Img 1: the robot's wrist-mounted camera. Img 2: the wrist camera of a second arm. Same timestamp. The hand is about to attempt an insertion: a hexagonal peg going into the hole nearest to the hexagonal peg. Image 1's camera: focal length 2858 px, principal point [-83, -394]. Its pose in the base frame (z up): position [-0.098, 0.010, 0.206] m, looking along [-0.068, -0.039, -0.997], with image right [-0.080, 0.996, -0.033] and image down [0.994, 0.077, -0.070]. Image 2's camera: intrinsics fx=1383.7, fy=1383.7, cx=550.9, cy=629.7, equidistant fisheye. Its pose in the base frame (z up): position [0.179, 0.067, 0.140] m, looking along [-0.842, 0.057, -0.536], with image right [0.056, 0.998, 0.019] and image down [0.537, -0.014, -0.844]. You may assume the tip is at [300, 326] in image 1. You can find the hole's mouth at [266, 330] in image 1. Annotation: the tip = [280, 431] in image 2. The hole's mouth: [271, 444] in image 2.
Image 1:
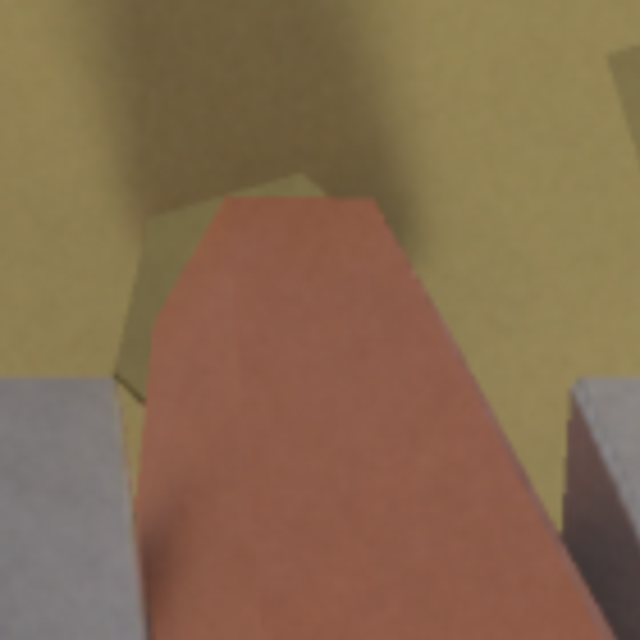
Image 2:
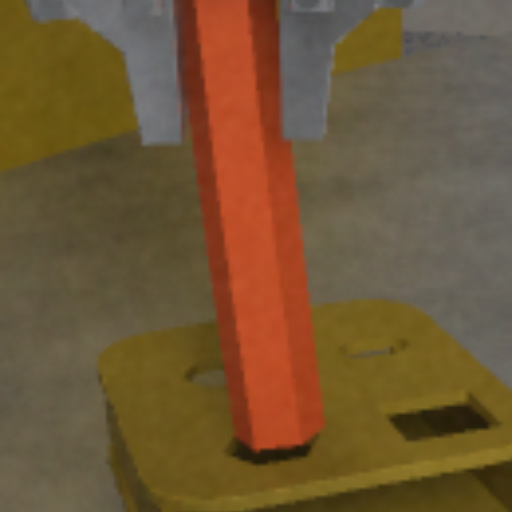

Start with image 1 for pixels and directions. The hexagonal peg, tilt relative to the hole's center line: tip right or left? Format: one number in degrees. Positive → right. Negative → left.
4
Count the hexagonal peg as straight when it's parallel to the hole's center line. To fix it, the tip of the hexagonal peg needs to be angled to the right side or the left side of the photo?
It needs to be angled to the left side.
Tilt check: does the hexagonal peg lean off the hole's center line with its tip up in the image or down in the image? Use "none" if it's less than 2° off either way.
none
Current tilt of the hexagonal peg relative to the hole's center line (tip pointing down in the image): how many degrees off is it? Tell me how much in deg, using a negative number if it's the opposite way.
1
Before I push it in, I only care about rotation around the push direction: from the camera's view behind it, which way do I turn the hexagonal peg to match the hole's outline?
Counterclockwise
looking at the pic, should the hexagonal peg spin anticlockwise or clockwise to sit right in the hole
anticlockwise
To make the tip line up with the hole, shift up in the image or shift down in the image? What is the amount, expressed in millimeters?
Down, 0.7 mm
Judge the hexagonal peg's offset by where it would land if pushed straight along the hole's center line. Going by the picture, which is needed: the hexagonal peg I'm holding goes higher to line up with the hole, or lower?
lower
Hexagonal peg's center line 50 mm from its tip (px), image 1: [340, 511]
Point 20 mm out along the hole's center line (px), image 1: [298, 397]
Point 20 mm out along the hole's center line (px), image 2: [264, 348]
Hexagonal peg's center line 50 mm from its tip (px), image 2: [246, 184]
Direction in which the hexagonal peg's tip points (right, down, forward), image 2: [0.05, 0.85, 0.53]
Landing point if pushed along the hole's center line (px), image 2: [280, 442]
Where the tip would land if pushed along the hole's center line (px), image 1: [296, 319]
